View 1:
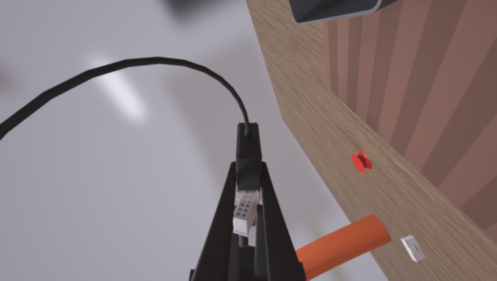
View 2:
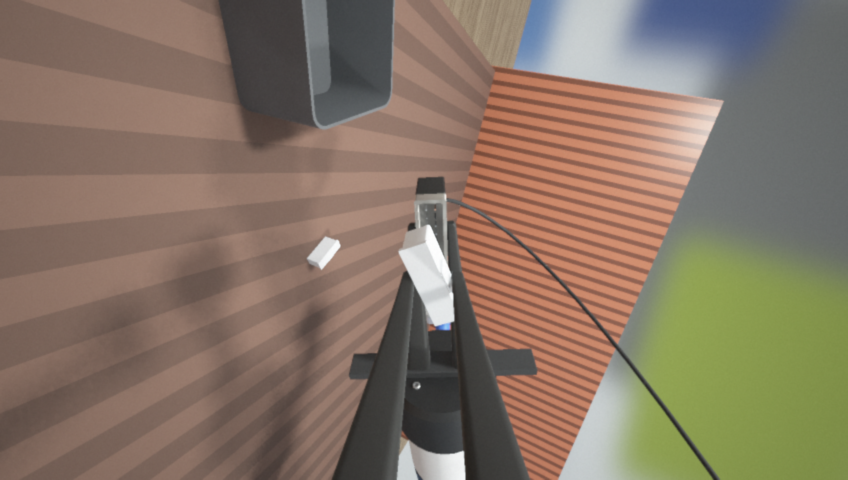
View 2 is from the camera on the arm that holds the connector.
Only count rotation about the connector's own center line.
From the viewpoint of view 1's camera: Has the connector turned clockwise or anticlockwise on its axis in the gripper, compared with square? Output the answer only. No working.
clockwise
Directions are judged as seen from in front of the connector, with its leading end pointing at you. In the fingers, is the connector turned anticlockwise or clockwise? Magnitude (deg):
21.8 degrees clockwise
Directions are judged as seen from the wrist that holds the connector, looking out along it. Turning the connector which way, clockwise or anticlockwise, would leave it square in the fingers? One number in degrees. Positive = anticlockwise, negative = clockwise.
-21.8
